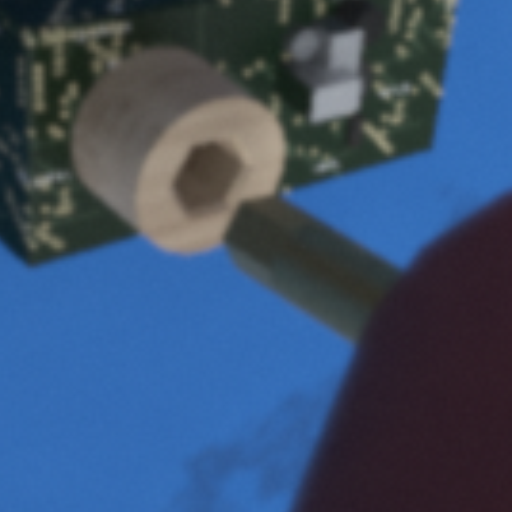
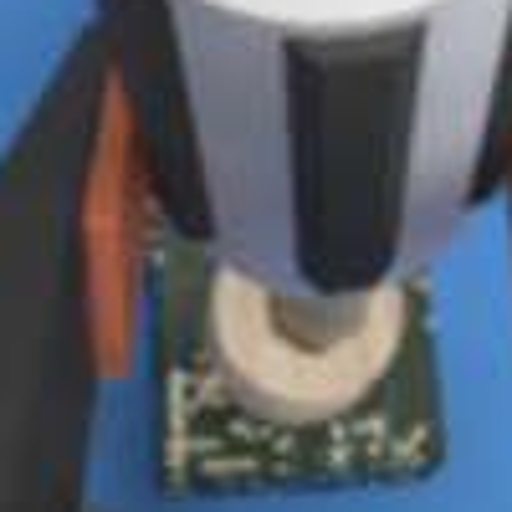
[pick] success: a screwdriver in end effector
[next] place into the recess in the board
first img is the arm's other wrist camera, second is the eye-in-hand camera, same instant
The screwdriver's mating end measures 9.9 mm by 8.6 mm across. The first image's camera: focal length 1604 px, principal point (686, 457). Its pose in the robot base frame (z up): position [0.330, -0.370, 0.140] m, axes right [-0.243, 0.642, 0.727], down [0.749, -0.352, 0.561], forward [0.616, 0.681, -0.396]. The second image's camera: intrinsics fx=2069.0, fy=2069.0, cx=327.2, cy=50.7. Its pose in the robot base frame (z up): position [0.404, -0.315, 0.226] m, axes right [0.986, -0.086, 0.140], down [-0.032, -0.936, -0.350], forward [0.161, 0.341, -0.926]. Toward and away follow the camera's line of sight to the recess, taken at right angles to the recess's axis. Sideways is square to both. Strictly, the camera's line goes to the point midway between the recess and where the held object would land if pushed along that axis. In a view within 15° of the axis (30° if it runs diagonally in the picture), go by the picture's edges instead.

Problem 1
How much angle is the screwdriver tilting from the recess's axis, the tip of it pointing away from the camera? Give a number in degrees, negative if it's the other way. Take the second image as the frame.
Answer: 5

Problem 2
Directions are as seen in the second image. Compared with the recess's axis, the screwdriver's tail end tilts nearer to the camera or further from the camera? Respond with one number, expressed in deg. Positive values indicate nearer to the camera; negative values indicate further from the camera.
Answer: 5

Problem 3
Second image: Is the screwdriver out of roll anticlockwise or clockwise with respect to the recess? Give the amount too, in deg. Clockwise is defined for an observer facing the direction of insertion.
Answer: 5° clockwise

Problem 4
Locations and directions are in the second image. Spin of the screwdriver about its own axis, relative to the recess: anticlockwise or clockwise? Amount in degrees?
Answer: 5° clockwise

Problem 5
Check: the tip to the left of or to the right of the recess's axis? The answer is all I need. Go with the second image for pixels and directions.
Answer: Right

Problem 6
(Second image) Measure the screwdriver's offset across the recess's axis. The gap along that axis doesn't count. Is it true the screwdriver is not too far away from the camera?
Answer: Yes
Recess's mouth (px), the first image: (212, 177)
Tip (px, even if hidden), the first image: (253, 229)
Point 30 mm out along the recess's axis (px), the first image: (375, 308)
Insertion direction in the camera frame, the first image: [-0.73, -0.56, 0.40]
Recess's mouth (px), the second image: (308, 307)
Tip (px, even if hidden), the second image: (325, 304)
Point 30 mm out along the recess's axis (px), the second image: (349, 234)
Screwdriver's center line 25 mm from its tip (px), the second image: (324, 246)
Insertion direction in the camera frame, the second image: [-0.14, 0.35, 0.93]
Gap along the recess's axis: 11.0 mm
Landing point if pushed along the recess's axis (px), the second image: (311, 328)
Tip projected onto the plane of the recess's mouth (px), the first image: (195, 182)

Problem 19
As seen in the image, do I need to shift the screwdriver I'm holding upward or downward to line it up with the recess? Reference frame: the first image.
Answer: upward

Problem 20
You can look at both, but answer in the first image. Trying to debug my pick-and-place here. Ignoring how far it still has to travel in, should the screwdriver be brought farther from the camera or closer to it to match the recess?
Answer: Farther

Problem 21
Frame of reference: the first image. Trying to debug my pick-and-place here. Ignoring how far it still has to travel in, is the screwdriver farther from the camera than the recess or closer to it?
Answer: Closer
